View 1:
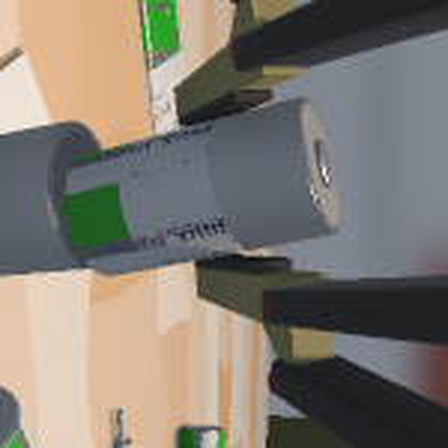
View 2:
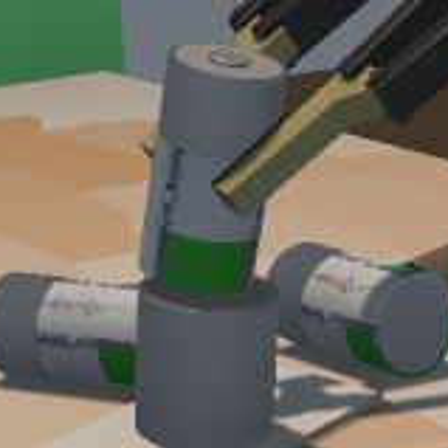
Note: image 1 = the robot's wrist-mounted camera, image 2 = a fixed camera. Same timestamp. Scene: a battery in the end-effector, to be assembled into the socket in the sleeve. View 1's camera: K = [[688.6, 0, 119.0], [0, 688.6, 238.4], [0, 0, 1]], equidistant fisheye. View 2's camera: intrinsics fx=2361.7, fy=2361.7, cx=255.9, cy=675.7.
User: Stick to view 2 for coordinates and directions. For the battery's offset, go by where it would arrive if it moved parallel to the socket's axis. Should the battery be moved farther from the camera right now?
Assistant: No

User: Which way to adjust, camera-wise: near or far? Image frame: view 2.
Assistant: Near.

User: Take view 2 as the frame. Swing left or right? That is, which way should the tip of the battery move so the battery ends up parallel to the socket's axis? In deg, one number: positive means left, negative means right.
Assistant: -7

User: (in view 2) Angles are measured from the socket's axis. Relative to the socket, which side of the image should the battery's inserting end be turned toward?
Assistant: Right

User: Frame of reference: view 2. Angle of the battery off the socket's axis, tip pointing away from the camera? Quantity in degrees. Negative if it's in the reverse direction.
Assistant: +3

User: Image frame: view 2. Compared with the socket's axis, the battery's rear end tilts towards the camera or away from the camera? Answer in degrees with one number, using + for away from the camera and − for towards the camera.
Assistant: -3
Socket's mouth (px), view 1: [84, 194]
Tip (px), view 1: [99, 215]
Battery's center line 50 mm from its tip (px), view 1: [277, 174]
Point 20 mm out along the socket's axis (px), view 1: [154, 185]
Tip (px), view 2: [195, 272]
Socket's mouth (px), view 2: [208, 288]
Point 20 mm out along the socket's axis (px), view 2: [211, 219]
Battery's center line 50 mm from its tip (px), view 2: [222, 100]
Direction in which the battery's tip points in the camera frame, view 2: [-0.16, 0.85, 0.50]
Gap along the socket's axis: 2.9 mm
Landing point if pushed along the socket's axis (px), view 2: [195, 282]
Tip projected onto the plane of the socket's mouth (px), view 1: [89, 217]
